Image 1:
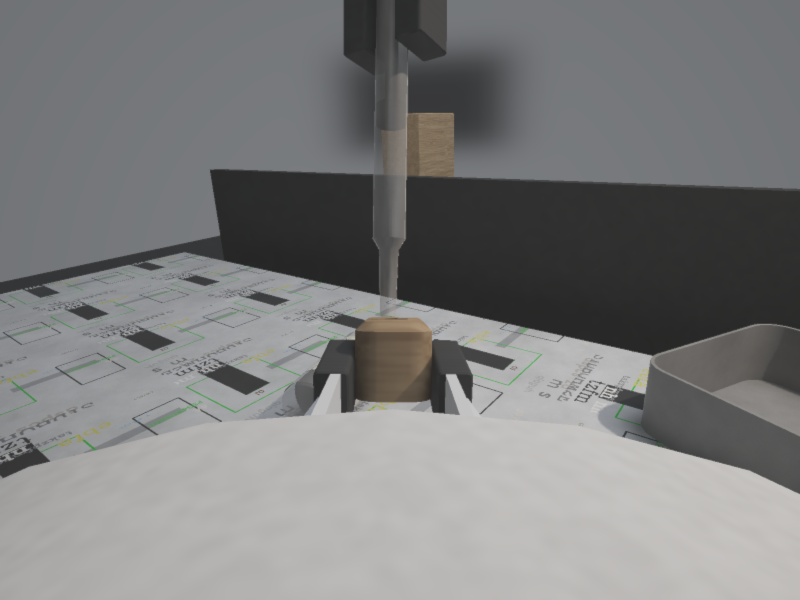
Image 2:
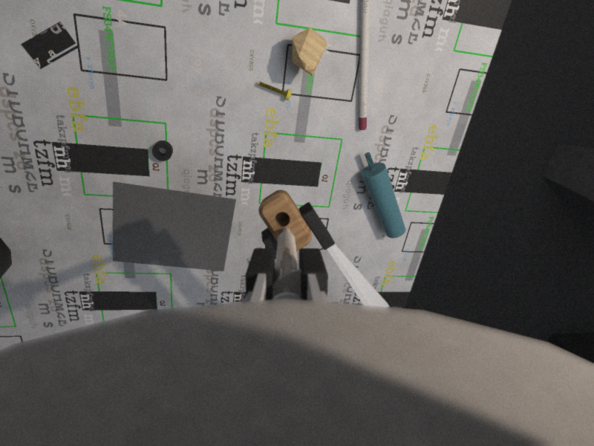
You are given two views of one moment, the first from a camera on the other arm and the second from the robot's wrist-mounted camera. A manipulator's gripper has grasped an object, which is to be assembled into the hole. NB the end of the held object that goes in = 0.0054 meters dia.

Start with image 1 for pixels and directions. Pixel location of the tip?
(387, 316)

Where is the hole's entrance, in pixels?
(394, 318)

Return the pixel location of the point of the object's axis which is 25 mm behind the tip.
(389, 227)

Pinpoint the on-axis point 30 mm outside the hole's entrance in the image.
(395, 216)

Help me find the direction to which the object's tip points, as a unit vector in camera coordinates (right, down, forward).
[-0.02, 1.00, 0.00]

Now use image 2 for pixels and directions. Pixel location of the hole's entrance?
(282, 219)

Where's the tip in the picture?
(286, 231)

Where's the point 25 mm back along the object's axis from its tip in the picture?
(286, 241)

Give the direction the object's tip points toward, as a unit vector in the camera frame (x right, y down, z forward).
[-0.03, -0.19, 0.98]

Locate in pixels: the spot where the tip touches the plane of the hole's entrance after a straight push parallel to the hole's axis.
(286, 230)

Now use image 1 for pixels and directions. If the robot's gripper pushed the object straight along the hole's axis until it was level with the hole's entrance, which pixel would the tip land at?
(387, 319)

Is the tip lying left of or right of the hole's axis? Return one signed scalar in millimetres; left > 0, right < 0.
+1.8

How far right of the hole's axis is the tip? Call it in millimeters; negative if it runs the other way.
-1.8

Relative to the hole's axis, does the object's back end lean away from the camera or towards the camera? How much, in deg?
0.2° away

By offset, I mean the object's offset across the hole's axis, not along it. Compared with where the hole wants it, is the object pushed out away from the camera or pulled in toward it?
Pulled in

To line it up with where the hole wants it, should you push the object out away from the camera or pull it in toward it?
Push out

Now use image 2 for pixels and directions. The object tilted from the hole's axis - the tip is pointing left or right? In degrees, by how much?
0.2° left
